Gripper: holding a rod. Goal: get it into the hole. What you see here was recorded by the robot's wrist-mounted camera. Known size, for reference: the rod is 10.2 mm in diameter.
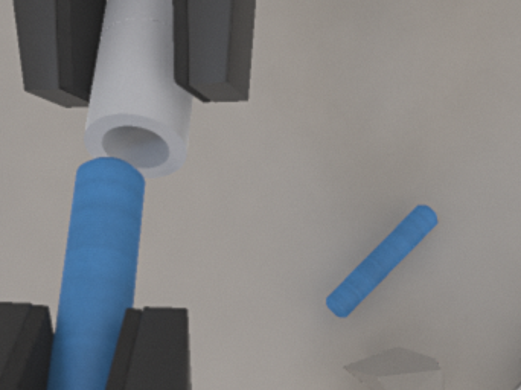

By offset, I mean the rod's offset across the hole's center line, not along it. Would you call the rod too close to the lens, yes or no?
Yes

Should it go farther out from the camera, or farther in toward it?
Farther out from the camera, 2.5 mm.

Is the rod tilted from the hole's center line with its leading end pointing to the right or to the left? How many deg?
left, 1.6°

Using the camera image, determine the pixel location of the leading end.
(111, 171)

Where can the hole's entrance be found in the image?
(135, 148)

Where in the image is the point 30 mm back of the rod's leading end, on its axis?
(90, 356)

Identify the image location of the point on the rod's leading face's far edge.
(110, 185)

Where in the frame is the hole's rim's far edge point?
(132, 167)

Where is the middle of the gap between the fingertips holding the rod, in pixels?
(94, 348)

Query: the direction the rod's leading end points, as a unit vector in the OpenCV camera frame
[0.02, -0.93, 0.35]

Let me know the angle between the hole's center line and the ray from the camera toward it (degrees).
53.9°

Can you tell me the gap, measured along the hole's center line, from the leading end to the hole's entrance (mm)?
6.8 mm

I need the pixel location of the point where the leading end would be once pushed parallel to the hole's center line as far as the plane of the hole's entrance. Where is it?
(117, 134)

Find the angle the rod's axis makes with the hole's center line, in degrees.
1.6°
